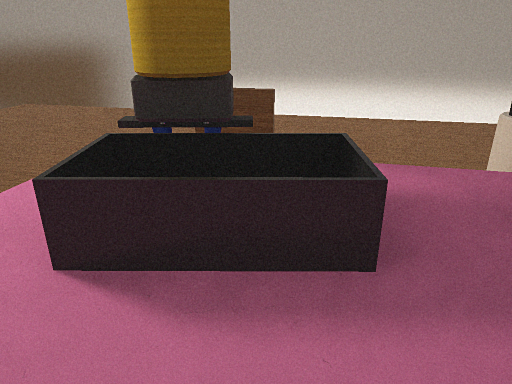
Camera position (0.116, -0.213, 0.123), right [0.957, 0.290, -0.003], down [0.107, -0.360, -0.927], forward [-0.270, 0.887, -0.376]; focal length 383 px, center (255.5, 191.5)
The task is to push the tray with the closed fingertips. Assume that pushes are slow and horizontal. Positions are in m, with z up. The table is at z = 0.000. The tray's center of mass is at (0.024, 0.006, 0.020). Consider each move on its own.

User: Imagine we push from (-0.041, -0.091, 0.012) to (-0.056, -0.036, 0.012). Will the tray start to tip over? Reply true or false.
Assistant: false

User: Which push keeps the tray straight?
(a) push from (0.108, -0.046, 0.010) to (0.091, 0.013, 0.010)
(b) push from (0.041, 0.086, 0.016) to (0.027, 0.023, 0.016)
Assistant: (b)

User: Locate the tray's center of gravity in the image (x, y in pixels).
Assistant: (221, 202)

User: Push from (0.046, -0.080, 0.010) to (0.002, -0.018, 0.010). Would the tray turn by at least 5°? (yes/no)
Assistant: yes

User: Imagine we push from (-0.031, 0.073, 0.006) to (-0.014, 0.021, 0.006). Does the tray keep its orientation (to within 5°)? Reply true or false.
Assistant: false

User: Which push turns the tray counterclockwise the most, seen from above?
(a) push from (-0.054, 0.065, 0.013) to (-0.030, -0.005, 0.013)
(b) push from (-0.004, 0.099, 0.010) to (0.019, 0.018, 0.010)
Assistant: (a)

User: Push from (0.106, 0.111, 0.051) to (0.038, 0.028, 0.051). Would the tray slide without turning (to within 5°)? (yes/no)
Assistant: no
